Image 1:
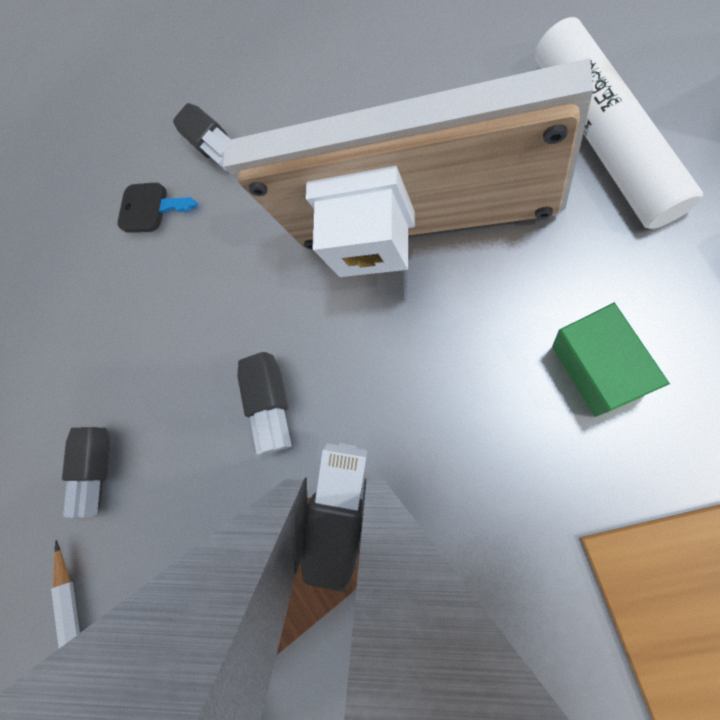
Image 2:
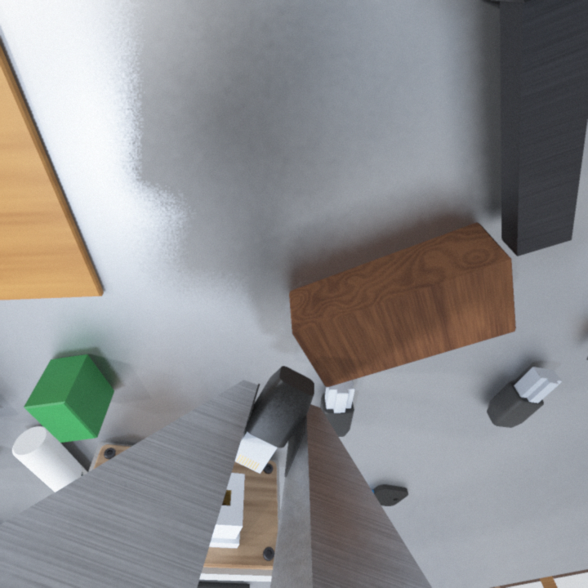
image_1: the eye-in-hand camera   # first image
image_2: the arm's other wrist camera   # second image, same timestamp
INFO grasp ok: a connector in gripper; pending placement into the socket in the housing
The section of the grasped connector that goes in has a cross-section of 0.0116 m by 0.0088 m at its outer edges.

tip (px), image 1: (345, 450)
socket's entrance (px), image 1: (362, 260)
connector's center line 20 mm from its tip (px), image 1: (335, 519)
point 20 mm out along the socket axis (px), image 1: (362, 320)
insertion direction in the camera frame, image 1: [0.02, -0.98, 0.19]
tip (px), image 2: (246, 459)
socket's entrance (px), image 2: (218, 496)
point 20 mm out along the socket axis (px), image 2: (226, 477)
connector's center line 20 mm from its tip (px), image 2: (272, 419)
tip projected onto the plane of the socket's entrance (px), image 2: (217, 523)
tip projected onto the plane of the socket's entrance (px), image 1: (348, 245)
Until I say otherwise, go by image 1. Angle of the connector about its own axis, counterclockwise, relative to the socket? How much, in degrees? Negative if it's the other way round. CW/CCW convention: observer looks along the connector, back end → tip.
-15
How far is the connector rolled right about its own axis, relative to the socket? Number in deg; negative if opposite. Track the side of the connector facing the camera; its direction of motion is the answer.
15
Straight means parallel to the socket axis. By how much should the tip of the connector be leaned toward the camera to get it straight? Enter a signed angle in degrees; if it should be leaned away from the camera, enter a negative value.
-18°
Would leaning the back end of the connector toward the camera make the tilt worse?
No
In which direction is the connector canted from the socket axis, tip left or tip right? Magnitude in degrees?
right, 8°
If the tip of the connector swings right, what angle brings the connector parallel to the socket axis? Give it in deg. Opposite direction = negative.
-8
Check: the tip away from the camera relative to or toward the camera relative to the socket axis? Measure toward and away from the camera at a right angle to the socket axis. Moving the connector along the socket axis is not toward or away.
toward
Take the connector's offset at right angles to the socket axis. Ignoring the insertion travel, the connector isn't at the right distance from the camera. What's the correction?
Move it farther from the camera.
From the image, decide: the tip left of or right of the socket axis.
left
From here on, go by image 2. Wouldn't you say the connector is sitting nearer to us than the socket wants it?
Yes
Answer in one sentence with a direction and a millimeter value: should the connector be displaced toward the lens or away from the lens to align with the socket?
It should be displaced 10.4 mm away from the lens.
